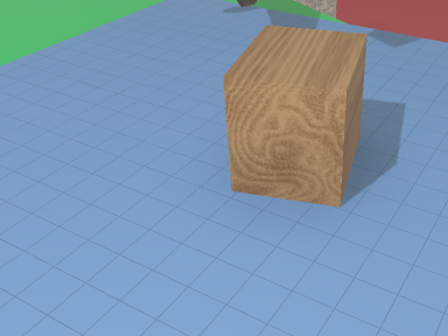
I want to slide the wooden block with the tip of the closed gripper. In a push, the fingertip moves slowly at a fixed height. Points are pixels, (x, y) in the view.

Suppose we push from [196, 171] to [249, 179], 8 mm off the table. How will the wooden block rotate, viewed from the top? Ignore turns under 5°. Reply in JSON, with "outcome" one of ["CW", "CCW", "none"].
{"outcome": "CCW"}
